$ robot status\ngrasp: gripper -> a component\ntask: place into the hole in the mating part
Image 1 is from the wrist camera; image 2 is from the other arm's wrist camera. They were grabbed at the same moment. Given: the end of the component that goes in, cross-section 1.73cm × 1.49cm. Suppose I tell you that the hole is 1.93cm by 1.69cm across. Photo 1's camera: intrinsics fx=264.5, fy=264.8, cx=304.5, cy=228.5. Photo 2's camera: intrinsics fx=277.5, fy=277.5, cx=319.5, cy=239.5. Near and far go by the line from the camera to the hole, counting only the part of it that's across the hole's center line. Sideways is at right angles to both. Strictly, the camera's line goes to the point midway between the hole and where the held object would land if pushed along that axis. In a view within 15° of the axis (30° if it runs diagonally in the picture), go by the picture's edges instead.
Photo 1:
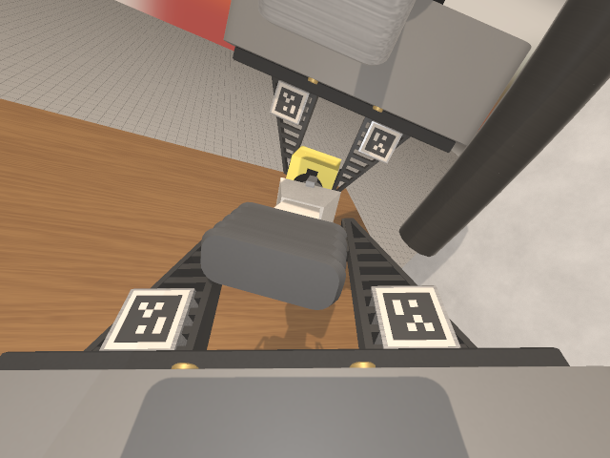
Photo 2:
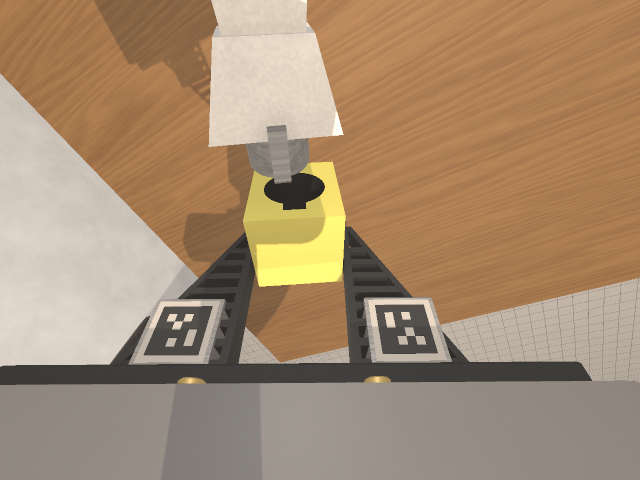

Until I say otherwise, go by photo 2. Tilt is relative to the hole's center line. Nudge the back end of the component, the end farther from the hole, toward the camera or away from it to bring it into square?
Away from it
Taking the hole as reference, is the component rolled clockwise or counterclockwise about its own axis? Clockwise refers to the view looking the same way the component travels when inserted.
Counterclockwise
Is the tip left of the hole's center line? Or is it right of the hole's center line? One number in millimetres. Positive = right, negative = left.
-3.1
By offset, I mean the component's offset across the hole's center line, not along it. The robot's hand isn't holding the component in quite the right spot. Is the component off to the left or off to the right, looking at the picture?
It's off to the left.
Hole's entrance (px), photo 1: [306, 189]
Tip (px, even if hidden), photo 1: [310, 195]
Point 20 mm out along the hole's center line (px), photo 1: [299, 203]
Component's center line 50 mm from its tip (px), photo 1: [287, 236]
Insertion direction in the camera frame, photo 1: [0.19, -0.47, 0.86]
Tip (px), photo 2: [280, 161]
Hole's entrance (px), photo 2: [294, 187]
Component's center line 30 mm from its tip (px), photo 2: [261, 10]
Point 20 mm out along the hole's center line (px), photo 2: [287, 110]
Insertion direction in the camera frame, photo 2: [0.02, 0.75, 0.66]
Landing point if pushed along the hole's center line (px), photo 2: [283, 189]
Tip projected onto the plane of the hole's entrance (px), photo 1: [312, 189]
